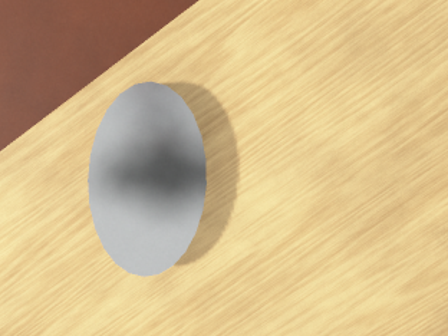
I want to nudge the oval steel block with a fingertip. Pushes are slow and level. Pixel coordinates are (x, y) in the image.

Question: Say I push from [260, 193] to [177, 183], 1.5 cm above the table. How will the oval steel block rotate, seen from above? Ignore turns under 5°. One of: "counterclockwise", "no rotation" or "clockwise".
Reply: no rotation
